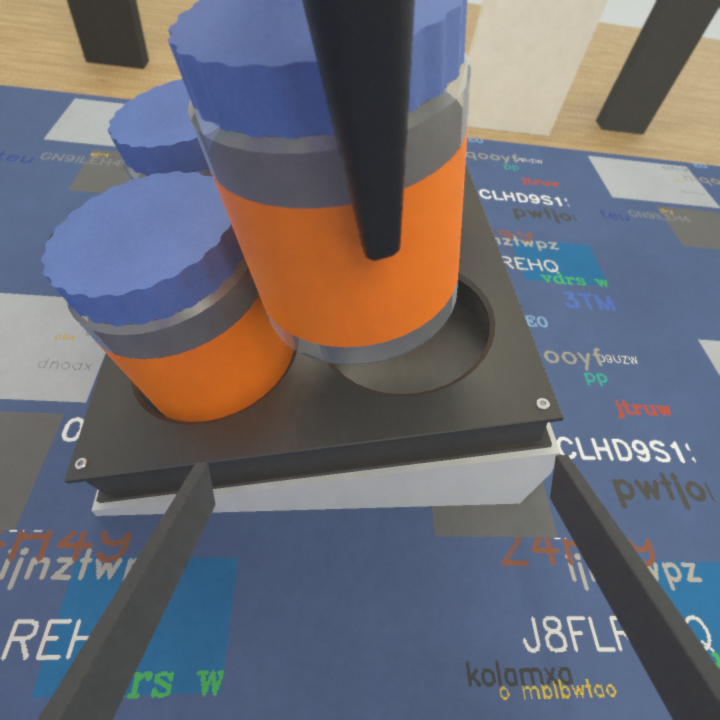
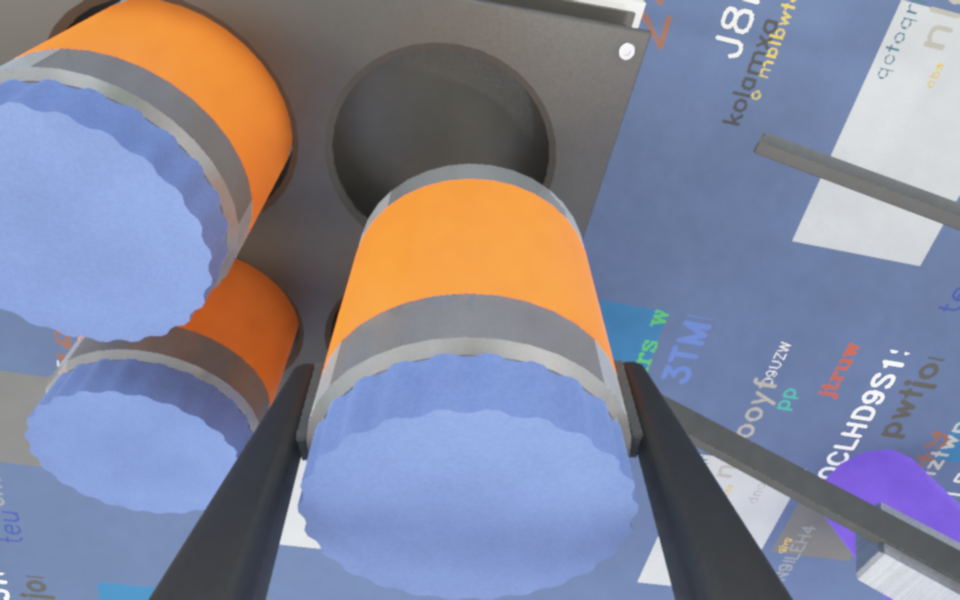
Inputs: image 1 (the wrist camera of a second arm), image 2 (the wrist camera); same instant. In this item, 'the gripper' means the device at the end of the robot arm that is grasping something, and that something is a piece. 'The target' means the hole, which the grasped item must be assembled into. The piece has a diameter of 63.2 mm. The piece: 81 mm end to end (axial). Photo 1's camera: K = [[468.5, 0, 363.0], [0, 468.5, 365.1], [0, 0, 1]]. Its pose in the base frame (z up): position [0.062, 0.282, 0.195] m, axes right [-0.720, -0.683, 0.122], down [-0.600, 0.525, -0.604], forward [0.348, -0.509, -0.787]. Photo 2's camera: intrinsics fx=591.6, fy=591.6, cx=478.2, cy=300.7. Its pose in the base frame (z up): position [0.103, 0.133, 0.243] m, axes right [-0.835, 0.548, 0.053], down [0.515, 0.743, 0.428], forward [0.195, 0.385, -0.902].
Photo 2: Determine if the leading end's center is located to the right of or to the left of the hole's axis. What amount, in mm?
Right, 9.9 mm
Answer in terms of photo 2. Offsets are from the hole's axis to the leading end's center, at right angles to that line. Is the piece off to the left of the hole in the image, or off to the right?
It's off to the right.
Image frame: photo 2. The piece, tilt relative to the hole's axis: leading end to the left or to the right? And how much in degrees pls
Right, 1°
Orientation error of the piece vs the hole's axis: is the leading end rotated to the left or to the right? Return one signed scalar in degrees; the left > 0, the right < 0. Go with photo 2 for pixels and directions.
-1
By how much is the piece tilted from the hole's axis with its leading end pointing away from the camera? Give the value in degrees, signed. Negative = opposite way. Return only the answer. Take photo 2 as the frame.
1
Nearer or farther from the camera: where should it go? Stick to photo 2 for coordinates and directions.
nearer
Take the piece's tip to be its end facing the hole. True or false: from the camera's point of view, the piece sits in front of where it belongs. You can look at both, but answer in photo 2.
False
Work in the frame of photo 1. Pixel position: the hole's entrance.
[404, 322]
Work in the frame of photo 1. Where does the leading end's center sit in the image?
[361, 293]
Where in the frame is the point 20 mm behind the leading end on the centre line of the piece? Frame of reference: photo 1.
[353, 246]
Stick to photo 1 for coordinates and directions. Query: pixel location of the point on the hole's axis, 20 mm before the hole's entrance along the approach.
[401, 286]
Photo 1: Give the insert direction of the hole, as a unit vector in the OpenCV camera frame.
[0.13, 0.59, 0.80]
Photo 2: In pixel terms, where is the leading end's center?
[471, 263]
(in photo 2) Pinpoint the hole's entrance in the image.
[441, 162]
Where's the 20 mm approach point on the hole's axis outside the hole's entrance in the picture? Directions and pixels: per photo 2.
[438, 195]
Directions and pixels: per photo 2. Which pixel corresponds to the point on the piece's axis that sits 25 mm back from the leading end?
[470, 319]
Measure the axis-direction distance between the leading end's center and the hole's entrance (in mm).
30.5 mm
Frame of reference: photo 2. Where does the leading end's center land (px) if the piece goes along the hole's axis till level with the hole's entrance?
[471, 208]
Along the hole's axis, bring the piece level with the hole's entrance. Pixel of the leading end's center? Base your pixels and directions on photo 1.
[371, 349]
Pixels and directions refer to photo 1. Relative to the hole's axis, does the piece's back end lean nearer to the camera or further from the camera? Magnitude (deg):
Further, 1°
